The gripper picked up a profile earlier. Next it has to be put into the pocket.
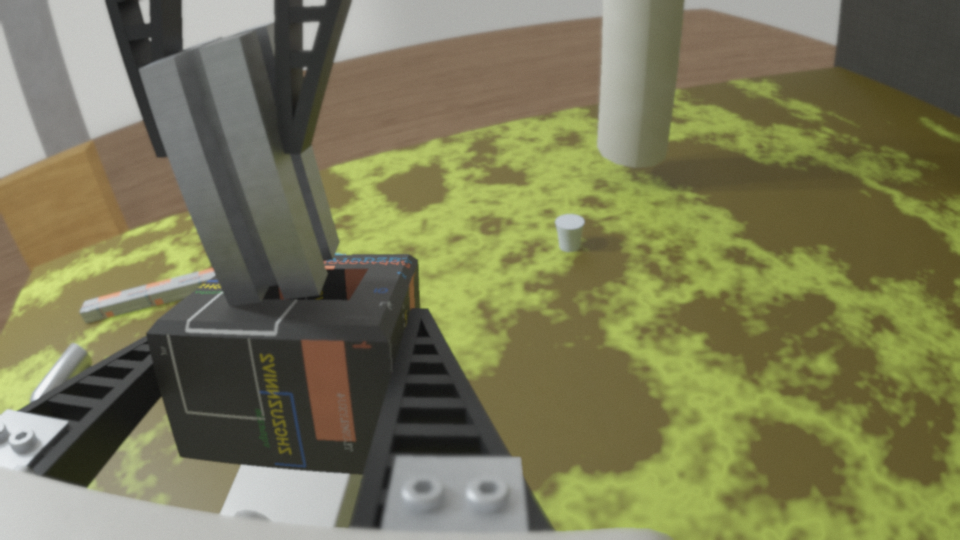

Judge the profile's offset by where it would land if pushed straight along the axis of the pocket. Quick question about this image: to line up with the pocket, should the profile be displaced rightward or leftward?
It should be displaced rightward.
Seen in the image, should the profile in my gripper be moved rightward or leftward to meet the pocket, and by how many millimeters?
Rightward, 5.8 mm
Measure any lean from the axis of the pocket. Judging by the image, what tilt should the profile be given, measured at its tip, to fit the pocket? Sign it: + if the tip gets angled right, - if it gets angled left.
-13°
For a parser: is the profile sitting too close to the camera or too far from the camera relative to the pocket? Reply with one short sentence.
It is too close to the camera.
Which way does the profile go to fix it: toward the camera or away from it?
Away from the camera, 3.6 mm.
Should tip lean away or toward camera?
toward
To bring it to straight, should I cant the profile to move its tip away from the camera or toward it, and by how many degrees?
Tip toward the camera, 11°
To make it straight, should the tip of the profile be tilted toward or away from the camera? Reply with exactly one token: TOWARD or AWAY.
TOWARD
